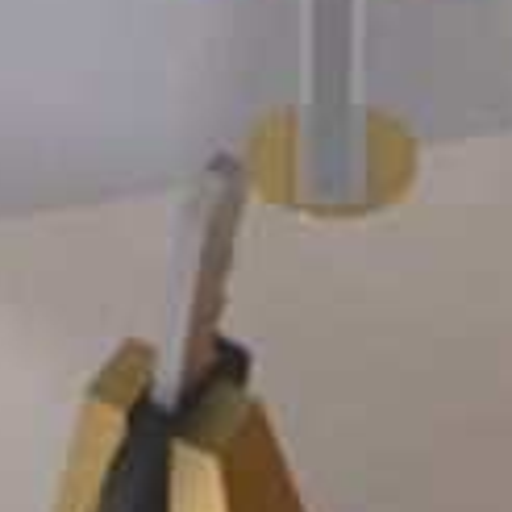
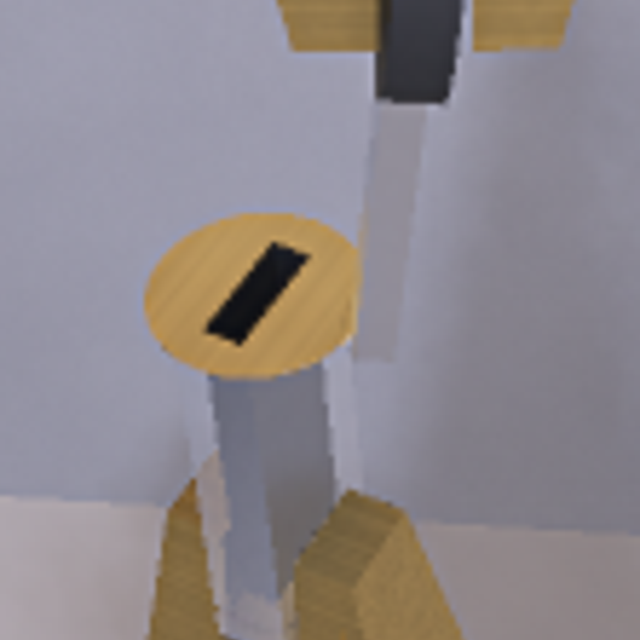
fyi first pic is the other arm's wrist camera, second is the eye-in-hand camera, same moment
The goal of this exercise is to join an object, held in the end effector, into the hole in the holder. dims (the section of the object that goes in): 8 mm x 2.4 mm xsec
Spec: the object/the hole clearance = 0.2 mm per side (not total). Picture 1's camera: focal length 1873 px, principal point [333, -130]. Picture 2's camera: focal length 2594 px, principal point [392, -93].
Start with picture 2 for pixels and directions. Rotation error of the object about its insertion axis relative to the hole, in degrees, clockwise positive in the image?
-29
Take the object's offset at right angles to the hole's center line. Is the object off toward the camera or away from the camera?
toward the camera
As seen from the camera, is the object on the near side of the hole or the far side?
near
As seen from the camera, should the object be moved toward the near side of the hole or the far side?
far
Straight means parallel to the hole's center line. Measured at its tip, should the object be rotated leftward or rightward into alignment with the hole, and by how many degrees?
Rightward, 8°
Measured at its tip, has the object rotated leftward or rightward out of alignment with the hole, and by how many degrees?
Leftward, 8°
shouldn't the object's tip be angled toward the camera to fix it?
yes
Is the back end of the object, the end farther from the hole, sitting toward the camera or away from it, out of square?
Toward the camera
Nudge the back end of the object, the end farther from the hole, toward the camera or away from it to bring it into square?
Away from it
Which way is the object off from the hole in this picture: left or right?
right
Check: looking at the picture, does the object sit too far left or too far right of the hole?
Too far right
